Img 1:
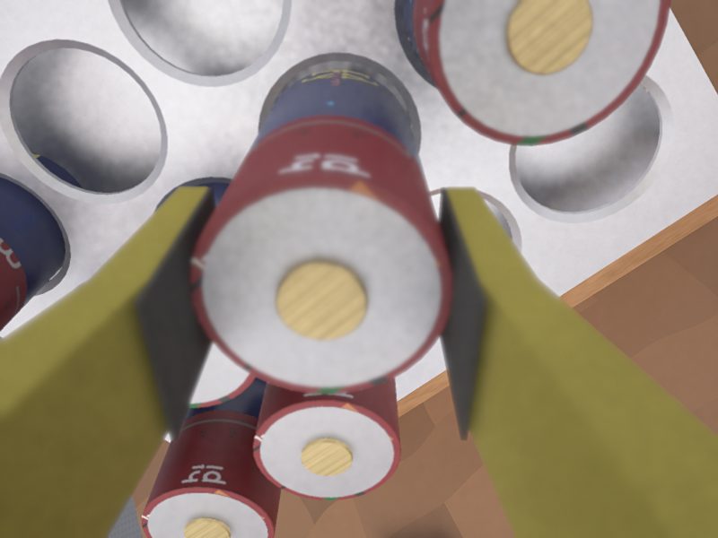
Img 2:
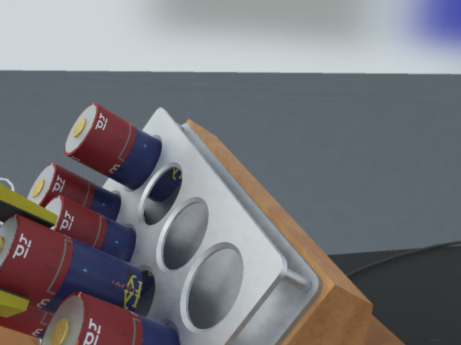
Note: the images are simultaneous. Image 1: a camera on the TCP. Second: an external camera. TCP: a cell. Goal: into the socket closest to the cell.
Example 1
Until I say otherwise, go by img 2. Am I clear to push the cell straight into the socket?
Yes. It's lined up and straight, so guide it straight in.
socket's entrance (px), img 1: [339, 139]
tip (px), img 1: [339, 146]
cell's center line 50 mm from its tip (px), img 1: [326, 256]
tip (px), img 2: [121, 299]
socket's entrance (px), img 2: [130, 302]
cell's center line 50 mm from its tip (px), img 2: [22, 260]
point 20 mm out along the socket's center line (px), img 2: [94, 288]
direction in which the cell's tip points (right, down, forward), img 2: [0.73, 0.44, 0.53]
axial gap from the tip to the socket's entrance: 5.1 mm
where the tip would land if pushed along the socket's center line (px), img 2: [130, 302]
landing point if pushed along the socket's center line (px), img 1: [339, 139]
